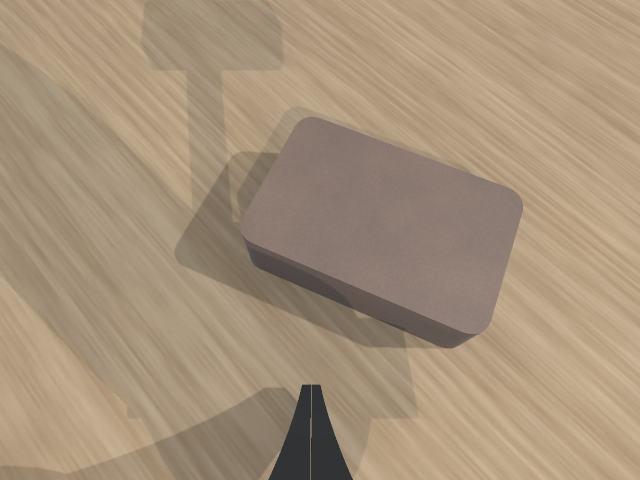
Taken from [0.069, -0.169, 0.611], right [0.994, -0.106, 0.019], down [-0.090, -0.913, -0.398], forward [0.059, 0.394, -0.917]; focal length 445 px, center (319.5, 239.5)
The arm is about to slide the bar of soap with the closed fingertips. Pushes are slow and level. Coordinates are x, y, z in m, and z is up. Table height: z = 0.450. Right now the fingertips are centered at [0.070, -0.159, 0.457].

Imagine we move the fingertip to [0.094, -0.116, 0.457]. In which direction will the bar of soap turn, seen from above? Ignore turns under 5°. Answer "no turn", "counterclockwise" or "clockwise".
no turn

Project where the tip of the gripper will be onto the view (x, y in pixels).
[366, 269]

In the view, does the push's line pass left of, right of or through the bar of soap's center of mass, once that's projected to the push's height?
Through it

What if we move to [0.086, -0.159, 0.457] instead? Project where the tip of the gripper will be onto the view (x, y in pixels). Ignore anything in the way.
[361, 393]
